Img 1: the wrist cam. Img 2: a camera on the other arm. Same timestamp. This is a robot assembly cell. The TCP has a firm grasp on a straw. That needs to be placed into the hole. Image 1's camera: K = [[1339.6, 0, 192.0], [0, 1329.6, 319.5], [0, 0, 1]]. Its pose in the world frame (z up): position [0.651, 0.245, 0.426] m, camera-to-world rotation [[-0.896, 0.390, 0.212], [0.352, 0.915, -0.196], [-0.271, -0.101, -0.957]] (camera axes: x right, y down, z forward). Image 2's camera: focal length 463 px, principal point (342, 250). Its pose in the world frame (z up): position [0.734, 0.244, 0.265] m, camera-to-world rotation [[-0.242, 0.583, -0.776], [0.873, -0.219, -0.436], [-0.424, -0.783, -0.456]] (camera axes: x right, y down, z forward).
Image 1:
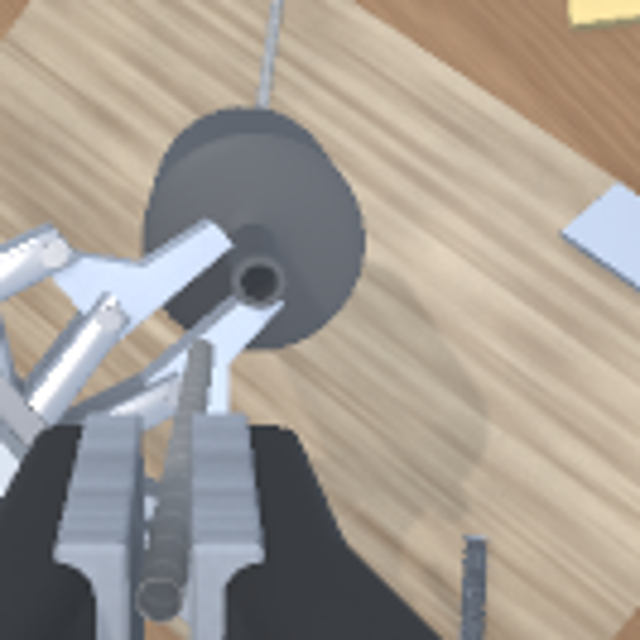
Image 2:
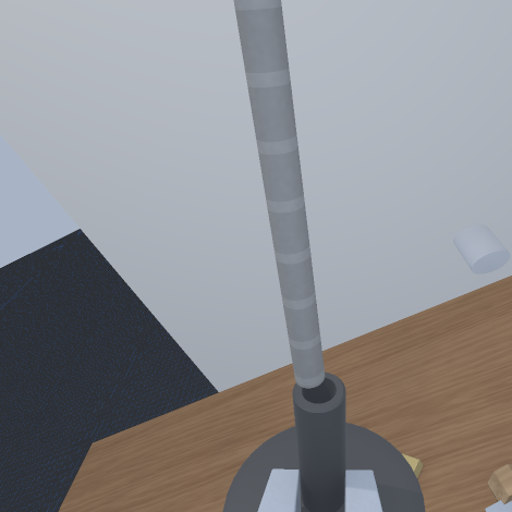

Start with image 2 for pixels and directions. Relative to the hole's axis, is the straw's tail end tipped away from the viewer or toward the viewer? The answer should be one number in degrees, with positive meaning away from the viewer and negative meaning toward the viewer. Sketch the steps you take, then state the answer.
If it were straight, the straw would be seen about 44° from end-on
It's seen about 45° from end-on
Its tail end leans 45 - 44 = 1° away from the viewer, so its tip points toward the viewer
Final answer: 1
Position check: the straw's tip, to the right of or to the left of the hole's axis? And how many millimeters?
Left, 1.3 mm
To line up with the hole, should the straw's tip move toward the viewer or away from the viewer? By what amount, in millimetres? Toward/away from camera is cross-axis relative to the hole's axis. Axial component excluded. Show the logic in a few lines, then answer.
Image 2: tip at (310, 376), hole at (319, 389)
Image 1: tip at (201, 351), hole at (259, 282)
Let g be the gap along the axis, d the offset away from image 2's camera, and s the offset to the right in image 2
s ≈ -1.3 mm
In image 2 it looks 1.8 mm out along the axis: 0.68 g + 0.74 d + 0.01 s = 1.8
In image 1 it looks -10.8 mm across the axis (right is positive): 0.82 d + 0.57 s = -10.8
Solving: g = 16.0 mm, d = -12.3 mm
Final answer: Away, 12.3 mm
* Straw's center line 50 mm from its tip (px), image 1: (187, 438)
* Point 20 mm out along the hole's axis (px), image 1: (264, 310)
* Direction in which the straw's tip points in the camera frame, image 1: [0.04, -0.19, 0.98]
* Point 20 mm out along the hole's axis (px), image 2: (314, 298)
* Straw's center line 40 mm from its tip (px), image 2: (266, 66)
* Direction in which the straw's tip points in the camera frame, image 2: [0.07, 0.86, 0.50]
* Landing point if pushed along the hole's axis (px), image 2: (314, 451)
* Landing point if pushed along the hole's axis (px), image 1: (202, 326)
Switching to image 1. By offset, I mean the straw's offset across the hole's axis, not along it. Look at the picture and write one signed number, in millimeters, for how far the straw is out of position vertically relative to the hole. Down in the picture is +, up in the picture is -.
+7.7 mm
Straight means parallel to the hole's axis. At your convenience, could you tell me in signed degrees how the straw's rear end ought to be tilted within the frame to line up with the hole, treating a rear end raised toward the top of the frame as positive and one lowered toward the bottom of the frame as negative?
-3°
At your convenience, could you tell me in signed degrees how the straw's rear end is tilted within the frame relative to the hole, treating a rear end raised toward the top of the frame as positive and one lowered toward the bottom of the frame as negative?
+3°
